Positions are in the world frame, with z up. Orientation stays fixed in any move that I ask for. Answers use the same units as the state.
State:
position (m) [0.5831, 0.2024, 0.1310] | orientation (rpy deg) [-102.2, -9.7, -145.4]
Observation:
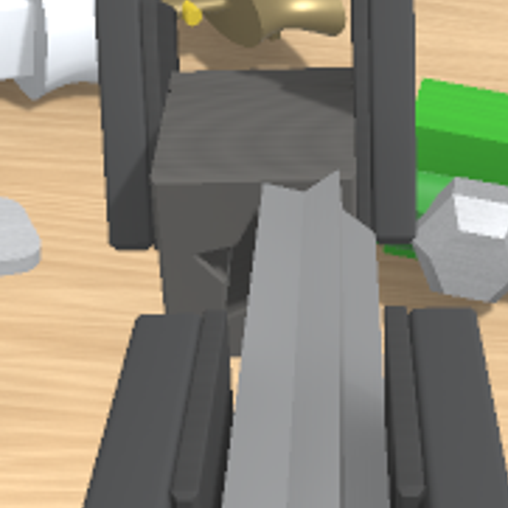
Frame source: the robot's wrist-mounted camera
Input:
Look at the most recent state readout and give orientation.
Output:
[-102.2, -9.7, -145.4]
